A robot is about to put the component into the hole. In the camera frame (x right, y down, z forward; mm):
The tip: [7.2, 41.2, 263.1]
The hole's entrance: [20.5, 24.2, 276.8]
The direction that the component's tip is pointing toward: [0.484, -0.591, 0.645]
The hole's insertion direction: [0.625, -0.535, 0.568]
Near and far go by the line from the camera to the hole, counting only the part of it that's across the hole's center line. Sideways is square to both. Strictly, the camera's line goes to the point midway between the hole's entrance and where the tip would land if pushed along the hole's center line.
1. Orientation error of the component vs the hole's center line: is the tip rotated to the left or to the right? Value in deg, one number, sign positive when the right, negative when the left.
-8.5
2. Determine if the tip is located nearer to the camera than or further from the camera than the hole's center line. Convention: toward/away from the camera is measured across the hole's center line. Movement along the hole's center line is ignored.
further
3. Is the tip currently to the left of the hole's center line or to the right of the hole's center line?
right
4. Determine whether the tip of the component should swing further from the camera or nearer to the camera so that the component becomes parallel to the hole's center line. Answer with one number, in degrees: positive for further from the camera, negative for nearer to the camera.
-4.9
